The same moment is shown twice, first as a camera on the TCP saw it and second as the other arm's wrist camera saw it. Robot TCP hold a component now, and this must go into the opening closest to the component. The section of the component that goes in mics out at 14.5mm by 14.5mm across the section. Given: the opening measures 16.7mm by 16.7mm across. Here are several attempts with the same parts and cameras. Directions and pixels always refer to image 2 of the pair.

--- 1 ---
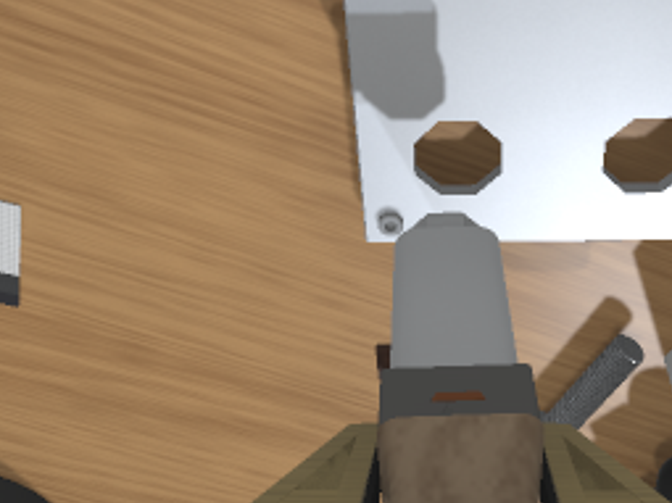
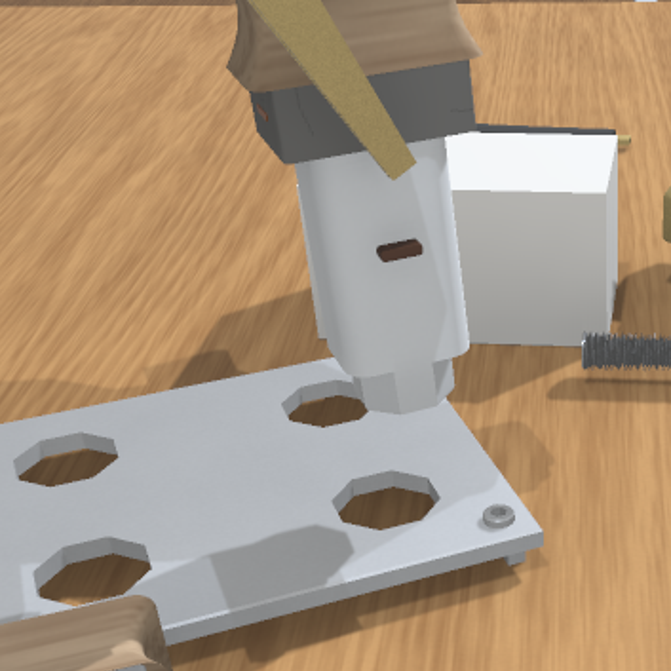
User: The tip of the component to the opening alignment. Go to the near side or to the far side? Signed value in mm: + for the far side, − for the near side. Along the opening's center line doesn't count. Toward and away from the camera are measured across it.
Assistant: 1.1
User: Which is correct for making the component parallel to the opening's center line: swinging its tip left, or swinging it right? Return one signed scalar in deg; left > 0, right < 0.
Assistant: 2
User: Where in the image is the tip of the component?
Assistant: [405, 392]

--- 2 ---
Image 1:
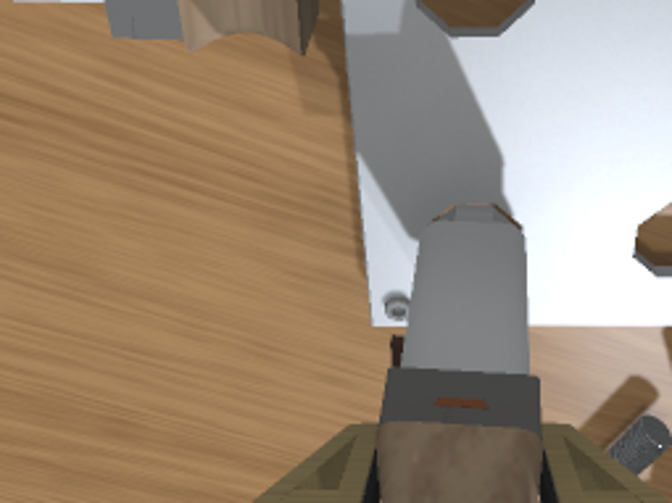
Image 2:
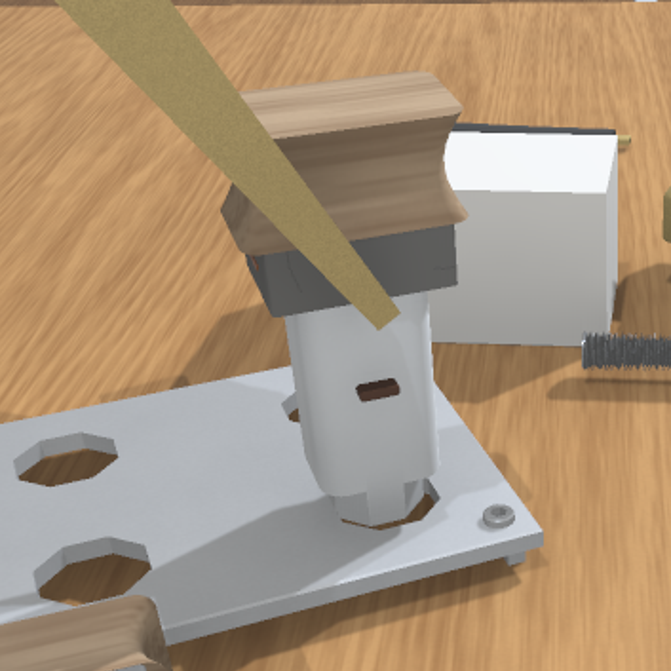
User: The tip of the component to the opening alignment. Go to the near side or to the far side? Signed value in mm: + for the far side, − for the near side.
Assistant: 0.4
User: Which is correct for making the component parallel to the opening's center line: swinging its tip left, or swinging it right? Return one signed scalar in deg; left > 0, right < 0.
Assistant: -1
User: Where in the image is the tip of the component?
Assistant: [376, 498]
